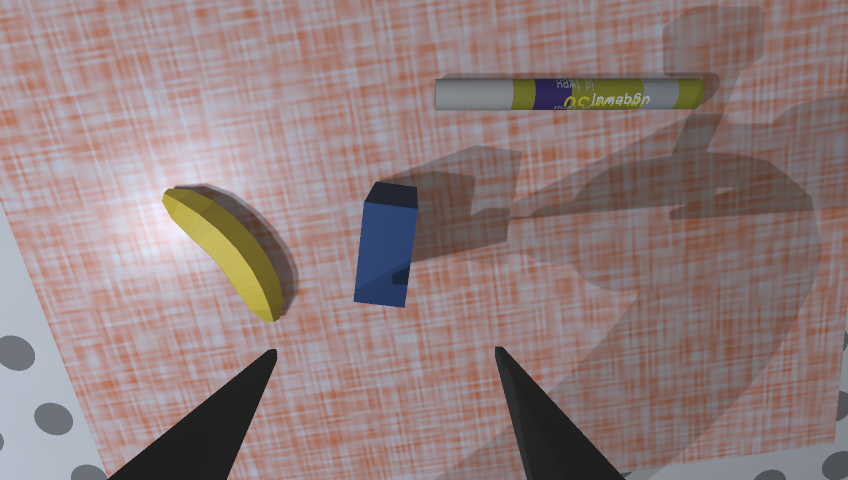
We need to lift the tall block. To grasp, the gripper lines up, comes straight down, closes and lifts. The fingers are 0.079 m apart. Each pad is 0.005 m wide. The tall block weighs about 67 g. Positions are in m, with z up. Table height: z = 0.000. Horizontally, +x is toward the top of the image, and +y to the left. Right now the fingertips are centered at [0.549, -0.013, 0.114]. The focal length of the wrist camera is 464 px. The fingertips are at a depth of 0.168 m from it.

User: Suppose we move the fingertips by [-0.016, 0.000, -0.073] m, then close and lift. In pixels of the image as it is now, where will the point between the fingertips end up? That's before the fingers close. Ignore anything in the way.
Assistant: [394, 312]

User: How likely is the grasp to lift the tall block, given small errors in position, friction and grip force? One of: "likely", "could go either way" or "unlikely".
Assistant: unlikely
